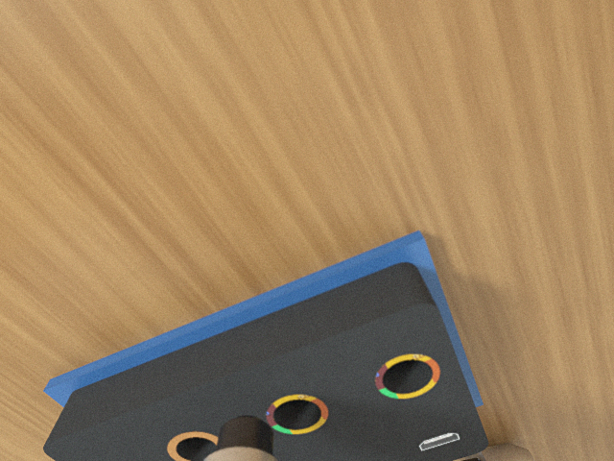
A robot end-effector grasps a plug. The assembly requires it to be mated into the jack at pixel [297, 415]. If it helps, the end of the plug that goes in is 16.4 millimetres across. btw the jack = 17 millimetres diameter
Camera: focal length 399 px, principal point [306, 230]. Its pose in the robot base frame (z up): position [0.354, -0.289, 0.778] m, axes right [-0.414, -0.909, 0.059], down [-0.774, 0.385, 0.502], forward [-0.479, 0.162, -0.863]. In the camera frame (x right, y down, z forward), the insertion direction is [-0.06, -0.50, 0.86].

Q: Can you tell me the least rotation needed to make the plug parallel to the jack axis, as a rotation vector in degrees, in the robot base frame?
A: [1, -3, 0]
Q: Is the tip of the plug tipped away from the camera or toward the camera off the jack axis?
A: away
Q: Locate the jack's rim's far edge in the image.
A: [296, 430]
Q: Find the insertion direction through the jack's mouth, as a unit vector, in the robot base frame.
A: [0.00, 0.00, -1.00]
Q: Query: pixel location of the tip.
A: [247, 427]
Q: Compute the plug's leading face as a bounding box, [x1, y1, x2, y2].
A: [228, 415, 266, 439]
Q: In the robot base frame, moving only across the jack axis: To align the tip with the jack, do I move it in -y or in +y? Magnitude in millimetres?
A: -y, 9 mm
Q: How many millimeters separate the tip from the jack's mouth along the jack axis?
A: 12 mm
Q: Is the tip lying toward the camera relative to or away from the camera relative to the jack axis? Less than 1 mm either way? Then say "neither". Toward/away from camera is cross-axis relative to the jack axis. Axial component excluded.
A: toward
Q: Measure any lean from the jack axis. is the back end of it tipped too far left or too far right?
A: left
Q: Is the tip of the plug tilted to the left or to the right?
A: The tip is tilted to the right.
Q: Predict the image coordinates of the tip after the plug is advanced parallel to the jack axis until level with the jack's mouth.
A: [249, 393]
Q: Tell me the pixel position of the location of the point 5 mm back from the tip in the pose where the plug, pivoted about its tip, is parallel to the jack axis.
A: [246, 443]
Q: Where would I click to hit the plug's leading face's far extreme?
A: [247, 440]
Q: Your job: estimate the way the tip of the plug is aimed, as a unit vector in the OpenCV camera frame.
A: [-0.02, -0.46, 0.89]
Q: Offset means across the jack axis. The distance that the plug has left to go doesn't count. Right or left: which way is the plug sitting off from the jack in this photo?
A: left
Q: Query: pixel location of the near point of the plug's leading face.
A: [247, 415]
